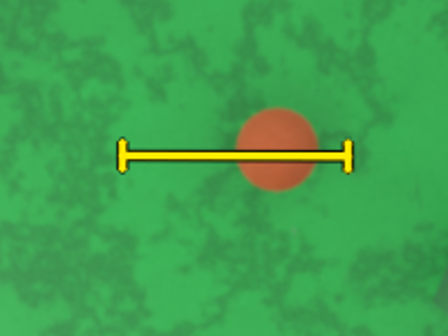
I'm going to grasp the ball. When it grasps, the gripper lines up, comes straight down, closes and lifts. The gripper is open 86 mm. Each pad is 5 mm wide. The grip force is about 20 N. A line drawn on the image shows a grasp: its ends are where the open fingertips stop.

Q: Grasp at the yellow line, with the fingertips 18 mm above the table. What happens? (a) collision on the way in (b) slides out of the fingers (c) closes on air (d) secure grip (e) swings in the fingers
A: d
